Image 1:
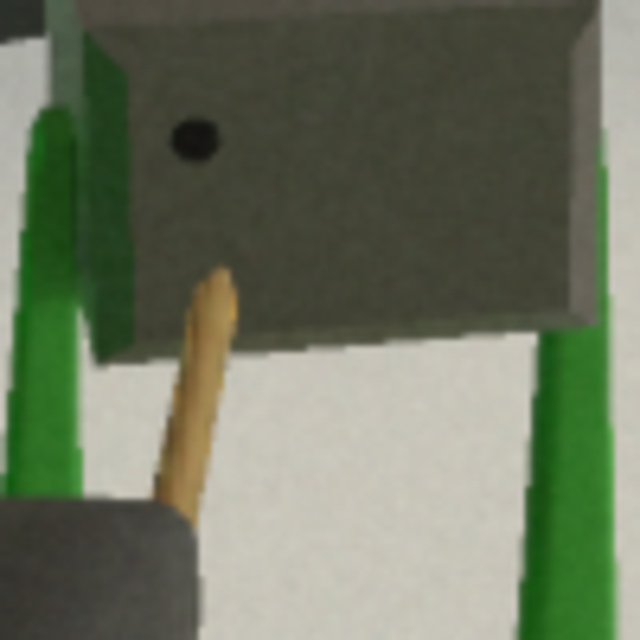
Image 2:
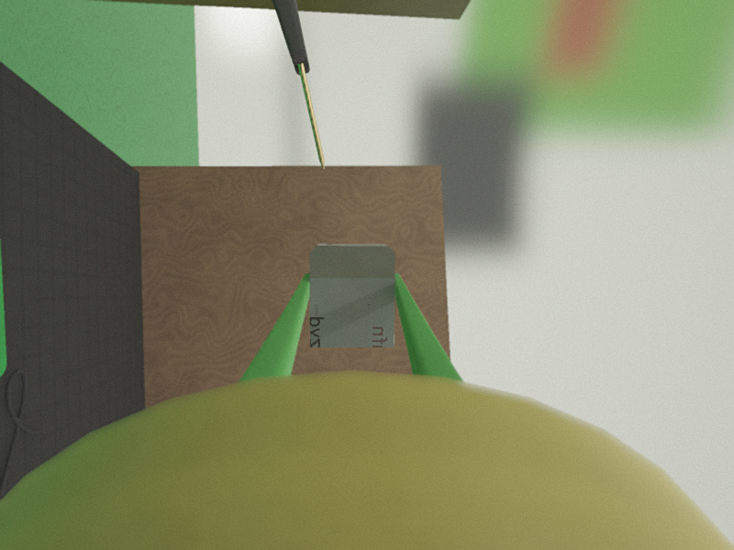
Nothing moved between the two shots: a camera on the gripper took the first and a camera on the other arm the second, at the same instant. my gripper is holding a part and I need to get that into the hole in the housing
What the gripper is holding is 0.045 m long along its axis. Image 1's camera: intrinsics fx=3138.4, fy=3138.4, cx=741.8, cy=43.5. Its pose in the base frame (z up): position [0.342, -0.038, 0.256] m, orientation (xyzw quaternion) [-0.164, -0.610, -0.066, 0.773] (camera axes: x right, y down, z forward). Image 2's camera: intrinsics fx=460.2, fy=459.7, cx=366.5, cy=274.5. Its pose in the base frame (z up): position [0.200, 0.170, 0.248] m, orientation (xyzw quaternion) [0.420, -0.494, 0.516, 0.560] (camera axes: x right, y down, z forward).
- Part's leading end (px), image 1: (221, 268)
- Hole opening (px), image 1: (195, 140)
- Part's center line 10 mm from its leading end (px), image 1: (198, 387)
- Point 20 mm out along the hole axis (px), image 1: (247, 288)
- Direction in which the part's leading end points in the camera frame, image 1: [-0.06, -0.40, 0.91]
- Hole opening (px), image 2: (328, 244)
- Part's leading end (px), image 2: (323, 169)
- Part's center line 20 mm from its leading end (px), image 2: (310, 107)
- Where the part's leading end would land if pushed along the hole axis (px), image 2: (324, 243)
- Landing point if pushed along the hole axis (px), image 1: (160, 86)
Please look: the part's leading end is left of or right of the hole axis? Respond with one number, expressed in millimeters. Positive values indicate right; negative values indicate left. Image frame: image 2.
-1.5
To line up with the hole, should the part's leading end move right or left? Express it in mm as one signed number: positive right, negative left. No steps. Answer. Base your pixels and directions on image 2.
+1.5
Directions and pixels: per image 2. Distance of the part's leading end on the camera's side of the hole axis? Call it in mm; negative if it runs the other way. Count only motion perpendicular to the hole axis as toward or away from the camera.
-3.0
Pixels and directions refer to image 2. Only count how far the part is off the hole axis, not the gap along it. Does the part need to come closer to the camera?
Yes.
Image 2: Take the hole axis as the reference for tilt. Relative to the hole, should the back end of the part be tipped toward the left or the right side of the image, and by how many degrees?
Toward the right side, 13 degrees
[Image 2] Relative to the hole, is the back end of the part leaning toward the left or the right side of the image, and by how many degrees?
Toward the left side, 13 degrees
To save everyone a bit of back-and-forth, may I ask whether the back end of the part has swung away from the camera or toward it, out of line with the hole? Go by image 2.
Toward
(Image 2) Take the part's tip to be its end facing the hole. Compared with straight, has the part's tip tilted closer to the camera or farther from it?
Farther from the camera.
